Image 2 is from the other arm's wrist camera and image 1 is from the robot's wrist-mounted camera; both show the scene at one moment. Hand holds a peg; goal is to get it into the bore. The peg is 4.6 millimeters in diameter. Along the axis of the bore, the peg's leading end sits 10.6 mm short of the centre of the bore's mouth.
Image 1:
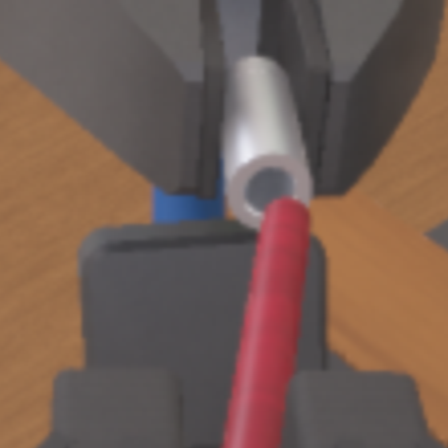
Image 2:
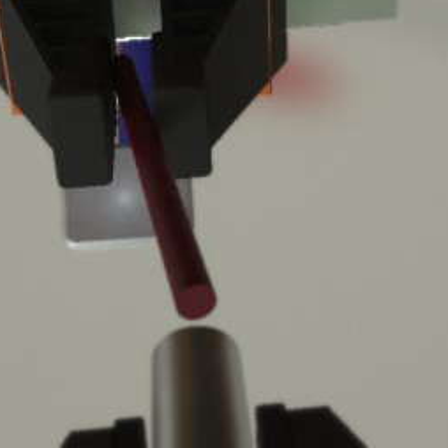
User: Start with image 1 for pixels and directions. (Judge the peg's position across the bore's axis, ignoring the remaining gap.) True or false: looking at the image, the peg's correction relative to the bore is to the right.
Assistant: False

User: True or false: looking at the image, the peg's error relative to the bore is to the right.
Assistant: True

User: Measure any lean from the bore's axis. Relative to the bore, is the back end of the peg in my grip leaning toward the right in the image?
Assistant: No

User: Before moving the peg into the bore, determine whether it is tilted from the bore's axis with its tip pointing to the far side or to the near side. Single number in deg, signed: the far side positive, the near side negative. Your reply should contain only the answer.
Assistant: +3

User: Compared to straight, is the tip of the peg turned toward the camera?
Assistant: No

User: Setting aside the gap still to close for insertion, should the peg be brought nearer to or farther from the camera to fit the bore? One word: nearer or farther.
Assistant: farther

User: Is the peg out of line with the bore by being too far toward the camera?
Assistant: Yes

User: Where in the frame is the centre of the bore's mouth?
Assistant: [269, 192]

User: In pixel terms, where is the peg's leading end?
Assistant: [286, 220]

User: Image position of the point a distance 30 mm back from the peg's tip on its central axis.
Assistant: [261, 398]

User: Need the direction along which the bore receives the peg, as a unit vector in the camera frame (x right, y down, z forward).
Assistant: [0.02, -0.66, 0.75]

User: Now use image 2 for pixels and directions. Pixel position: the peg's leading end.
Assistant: [196, 302]

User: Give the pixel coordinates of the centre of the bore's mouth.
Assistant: [196, 361]

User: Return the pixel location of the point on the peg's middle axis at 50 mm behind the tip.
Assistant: [133, 103]

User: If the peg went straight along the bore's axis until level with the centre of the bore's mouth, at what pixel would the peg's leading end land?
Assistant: [202, 381]

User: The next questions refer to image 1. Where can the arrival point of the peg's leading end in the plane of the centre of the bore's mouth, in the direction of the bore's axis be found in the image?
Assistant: [277, 168]

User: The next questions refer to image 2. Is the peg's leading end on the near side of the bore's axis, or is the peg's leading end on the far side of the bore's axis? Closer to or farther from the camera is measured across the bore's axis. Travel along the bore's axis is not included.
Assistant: far side

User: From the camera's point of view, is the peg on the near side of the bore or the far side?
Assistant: The far side.
